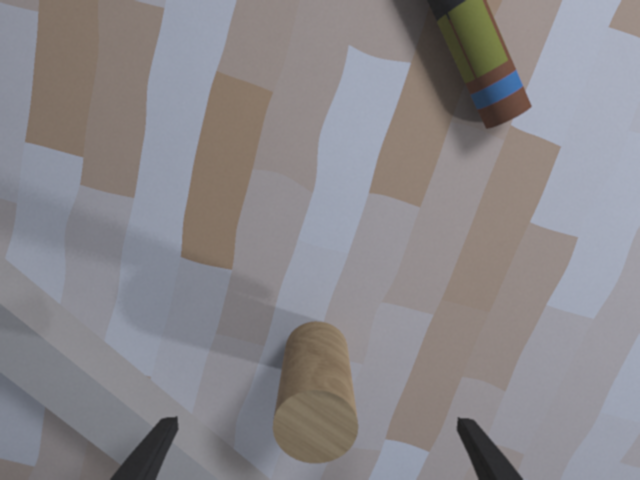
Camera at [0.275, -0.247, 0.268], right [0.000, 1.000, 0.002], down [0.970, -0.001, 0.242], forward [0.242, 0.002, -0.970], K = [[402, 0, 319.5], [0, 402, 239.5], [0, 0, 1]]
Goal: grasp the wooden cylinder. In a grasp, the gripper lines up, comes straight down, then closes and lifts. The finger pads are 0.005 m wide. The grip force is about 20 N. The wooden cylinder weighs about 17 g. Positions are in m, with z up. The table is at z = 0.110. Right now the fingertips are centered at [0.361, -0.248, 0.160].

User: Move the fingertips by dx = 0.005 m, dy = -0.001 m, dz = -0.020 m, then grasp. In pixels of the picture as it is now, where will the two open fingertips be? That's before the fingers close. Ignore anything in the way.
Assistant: [195, 397] and [434, 397]

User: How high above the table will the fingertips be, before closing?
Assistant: 0.030 m

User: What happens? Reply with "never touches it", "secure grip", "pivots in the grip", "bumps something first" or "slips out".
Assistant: secure grip
